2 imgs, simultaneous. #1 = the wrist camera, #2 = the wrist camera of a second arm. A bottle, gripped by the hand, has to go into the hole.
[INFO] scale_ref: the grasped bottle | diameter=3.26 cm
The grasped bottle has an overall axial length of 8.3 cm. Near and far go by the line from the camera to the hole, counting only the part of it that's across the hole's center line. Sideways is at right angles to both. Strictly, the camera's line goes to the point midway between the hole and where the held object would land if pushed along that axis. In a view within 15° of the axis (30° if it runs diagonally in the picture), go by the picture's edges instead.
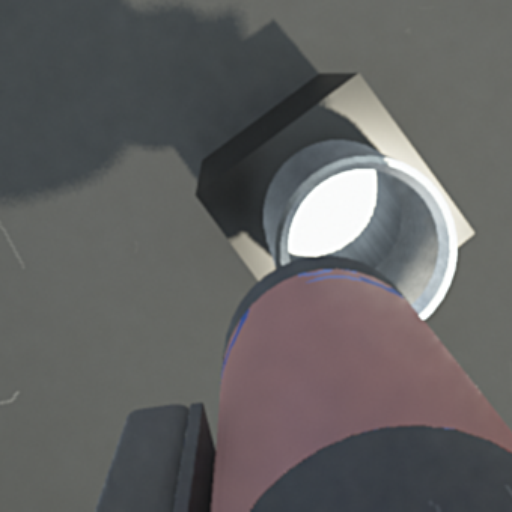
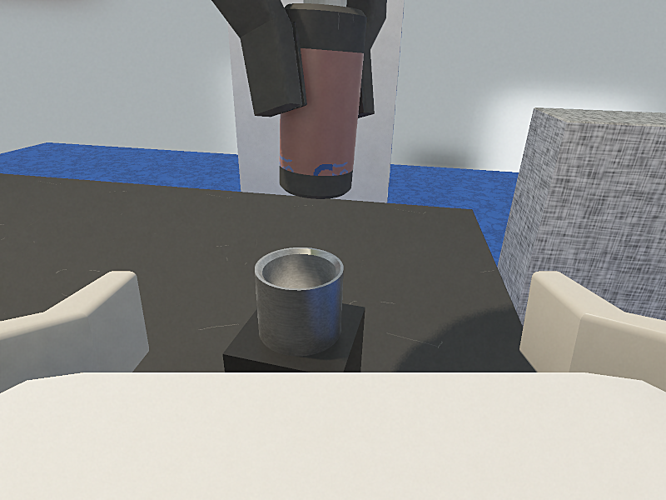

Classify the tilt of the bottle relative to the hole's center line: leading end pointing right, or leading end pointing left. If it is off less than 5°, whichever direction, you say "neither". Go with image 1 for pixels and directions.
neither
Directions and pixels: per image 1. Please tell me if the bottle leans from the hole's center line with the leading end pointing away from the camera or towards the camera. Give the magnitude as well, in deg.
Away, 2°
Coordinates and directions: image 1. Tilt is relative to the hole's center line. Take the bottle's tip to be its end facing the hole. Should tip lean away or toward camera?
toward
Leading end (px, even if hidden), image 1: [322, 351]
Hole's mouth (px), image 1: [366, 248]
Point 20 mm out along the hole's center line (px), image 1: [390, 277]
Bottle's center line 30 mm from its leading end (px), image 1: [352, 451]
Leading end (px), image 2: [315, 188]
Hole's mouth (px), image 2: [299, 266]
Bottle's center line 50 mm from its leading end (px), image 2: [321, 68]
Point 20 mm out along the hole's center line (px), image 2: [298, 226]
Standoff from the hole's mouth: 32.1 mm
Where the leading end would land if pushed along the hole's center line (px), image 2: [315, 251]
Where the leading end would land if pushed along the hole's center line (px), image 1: [298, 288]
